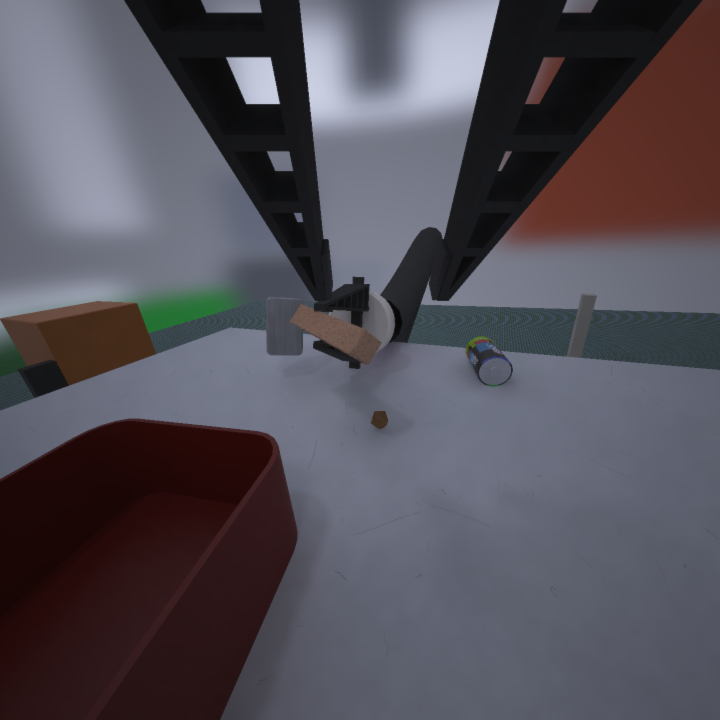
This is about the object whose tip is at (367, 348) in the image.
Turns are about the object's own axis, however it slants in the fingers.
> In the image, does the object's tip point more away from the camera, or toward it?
toward
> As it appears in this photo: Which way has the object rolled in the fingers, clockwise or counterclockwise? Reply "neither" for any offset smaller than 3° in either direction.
clockwise
